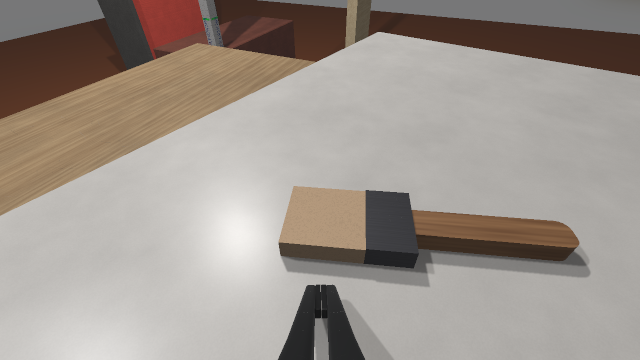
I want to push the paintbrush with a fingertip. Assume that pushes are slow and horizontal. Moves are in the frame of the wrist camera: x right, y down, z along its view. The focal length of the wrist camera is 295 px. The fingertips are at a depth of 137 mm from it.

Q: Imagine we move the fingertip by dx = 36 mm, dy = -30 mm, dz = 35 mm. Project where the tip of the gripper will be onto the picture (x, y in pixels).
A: (381, 214)

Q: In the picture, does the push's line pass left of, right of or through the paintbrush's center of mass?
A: Left of it

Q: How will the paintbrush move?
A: It slides, and turns clockwise by about 15° (seen from above).

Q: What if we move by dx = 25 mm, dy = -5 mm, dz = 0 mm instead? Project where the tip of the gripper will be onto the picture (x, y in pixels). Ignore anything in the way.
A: (374, 277)
